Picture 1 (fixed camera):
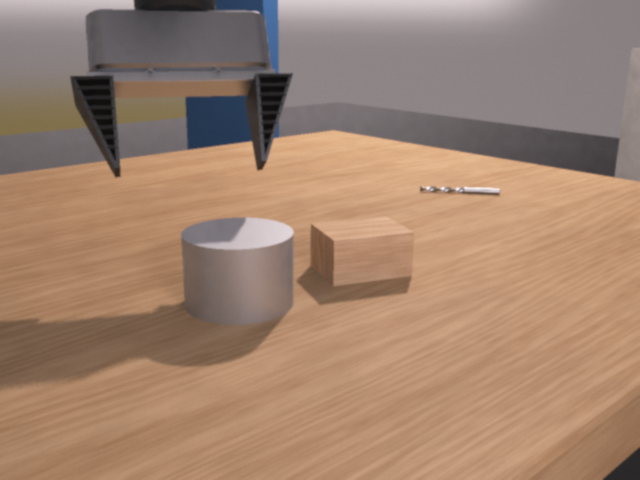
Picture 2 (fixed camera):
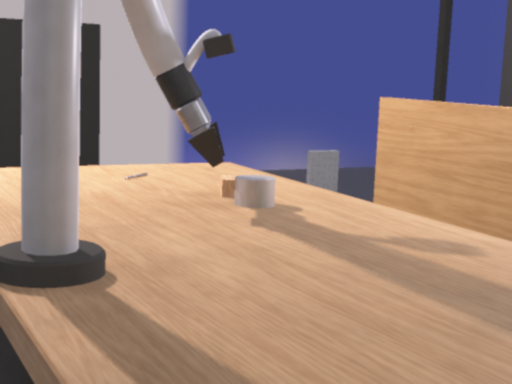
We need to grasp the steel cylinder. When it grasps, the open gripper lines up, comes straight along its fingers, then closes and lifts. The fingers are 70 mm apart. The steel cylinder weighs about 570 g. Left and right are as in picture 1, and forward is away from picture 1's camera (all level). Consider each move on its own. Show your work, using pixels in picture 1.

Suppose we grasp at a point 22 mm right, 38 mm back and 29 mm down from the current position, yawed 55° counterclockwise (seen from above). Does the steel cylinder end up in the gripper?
Open fingertips: [192, 270] and [257, 227]
Their height above the table: 27 mm
Way in: clear.
The fingers overlap it by 13 mm from their tips.
Width at the pads: 51 mm
Once gripped, the pads press on it head-on.
Weight: about 570 g
Center of mass: [238, 268]
The pads can hold that.
Answer: Yes.

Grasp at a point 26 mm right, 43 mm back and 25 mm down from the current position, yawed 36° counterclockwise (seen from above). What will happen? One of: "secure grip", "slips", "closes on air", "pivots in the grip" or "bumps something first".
Open fingertips: [177, 259] and [284, 224]
Their height above the table: 32 mm
Way in: clear.
The fingers overlap it by 8 mm from their tips.
Width at the pads: 51 mm
Once gripped, the pads press on it head-on.
Weight: about 570 g
Center of mass: [238, 268]
The pads can hold that.
Answer: secure grip

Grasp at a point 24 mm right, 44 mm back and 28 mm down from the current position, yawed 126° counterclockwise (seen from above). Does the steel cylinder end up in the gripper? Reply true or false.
Open fingertips: [178, 234] and [287, 264]
Their height above the table: 28 mm
Way in: clear.
The fingers overlap it by 12 mm from their tips.
Width at the pads: 51 mm
Once gripped, the pads press on it head-on.
Weight: about 570 g
Center of mass: [238, 268]
The pads can hold that.
Answer: true
